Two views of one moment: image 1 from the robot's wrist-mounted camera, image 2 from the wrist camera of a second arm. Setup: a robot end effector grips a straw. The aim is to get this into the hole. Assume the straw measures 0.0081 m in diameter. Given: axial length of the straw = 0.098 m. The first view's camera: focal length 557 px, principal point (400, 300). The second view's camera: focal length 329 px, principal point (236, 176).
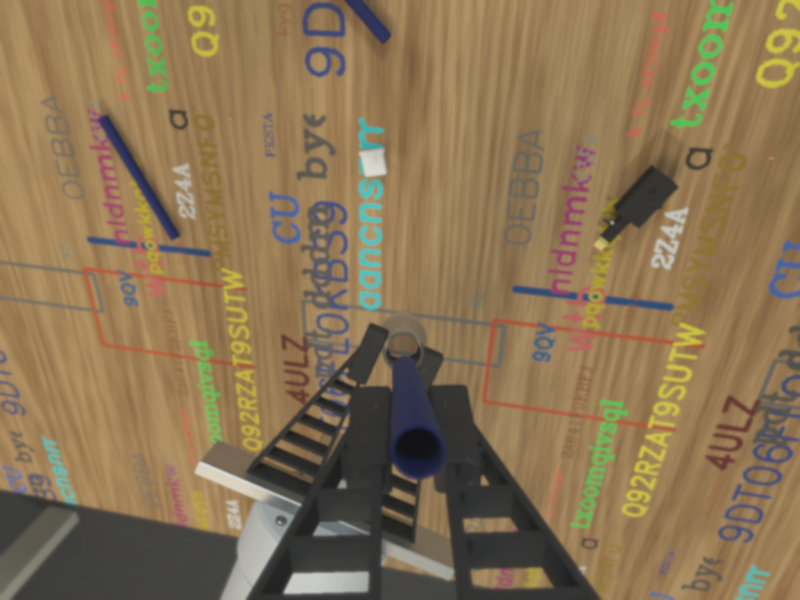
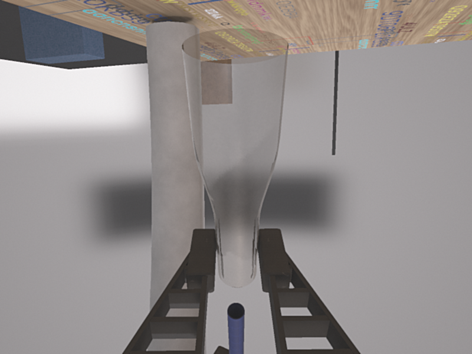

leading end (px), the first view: (404, 368)
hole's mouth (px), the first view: (403, 352)
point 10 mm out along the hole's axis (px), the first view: (403, 355)
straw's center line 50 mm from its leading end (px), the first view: (409, 395)
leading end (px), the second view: (235, 310)
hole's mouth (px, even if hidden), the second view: (237, 271)
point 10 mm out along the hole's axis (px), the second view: (237, 284)
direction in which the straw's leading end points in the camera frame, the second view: [-0.01, -0.76, -0.65]
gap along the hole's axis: 28 mm
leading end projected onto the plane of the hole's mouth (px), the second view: (235, 275)
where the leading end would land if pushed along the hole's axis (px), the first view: (403, 358)

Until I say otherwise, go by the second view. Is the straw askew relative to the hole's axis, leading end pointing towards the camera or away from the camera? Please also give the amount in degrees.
towards, 1 degree

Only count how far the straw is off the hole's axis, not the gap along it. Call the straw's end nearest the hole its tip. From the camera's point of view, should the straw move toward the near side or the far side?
Toward the far side.
